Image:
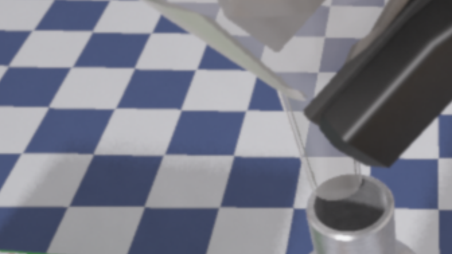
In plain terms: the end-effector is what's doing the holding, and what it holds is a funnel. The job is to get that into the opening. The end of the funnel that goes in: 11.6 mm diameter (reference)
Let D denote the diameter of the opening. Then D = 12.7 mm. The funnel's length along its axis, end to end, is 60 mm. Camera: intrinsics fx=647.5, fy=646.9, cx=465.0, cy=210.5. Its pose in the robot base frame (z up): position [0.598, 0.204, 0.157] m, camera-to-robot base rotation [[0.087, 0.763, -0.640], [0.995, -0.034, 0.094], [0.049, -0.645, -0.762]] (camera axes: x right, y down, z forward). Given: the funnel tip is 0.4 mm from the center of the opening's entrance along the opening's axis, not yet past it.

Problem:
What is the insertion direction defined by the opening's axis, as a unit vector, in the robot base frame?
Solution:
[0.00, 0.00, -1.00]

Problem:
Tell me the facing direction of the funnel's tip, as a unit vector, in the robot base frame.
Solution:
[-0.05, 0.03, -1.00]

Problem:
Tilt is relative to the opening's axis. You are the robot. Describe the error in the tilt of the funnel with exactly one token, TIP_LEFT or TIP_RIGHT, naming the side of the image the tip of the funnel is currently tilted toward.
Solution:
TIP_RIGHT

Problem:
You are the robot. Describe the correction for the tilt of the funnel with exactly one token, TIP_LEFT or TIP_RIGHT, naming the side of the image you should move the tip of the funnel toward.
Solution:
TIP_LEFT

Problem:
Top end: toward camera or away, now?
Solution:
toward

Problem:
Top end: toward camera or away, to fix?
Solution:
away

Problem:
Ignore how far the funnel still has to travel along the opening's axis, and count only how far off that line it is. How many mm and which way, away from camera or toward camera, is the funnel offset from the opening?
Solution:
5.7 mm away from the camera.

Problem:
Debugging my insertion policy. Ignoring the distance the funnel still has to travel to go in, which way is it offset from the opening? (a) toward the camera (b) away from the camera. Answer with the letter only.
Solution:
b

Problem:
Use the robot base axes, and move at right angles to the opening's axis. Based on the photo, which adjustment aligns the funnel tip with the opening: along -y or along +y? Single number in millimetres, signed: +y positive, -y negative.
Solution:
2.7

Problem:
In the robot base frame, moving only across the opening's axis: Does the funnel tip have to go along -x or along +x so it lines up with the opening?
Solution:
+x
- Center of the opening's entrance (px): [350, 203]
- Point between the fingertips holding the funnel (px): [287, 79]
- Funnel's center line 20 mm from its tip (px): [318, 97]
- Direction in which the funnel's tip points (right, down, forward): [-0.03, 0.61, 0.80]
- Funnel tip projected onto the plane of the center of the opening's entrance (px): [335, 181]
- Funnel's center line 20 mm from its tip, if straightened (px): [322, 93]
